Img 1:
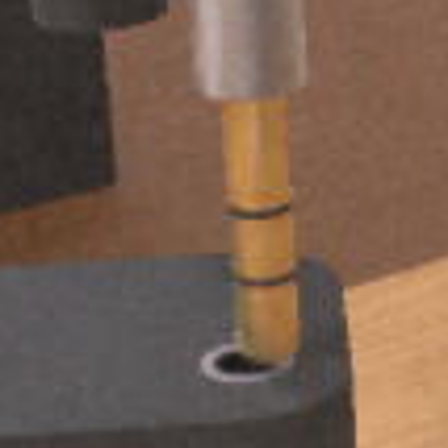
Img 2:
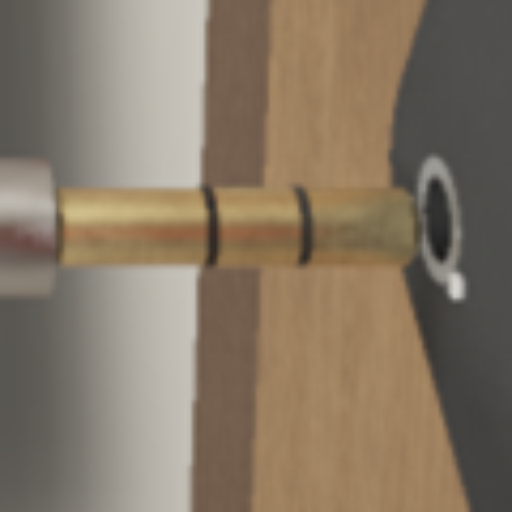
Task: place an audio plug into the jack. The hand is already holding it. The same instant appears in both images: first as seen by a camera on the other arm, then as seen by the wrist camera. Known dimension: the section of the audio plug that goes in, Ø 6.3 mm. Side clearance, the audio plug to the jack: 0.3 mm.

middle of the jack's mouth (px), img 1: [246, 362]
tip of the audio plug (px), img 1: [270, 354]
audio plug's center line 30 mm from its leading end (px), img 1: [251, 82]
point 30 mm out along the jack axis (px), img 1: [227, 92]
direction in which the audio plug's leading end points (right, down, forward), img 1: [0.06, 0.93, 0.37]
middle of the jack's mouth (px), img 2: [438, 219]
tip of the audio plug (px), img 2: [413, 226]
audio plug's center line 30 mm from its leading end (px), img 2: [46, 226]
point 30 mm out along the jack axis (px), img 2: [65, 219]
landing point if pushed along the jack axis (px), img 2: [427, 226]
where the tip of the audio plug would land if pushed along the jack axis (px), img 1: [270, 365]
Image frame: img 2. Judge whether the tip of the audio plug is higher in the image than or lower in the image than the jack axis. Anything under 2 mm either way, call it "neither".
neither
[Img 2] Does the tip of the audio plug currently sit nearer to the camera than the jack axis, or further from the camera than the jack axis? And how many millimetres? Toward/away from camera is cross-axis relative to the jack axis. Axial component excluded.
further, 2.7 mm
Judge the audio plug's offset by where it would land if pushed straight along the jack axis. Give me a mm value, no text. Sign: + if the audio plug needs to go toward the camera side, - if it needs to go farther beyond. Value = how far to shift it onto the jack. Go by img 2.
2.7
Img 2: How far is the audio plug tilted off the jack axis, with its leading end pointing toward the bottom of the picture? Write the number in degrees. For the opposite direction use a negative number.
0
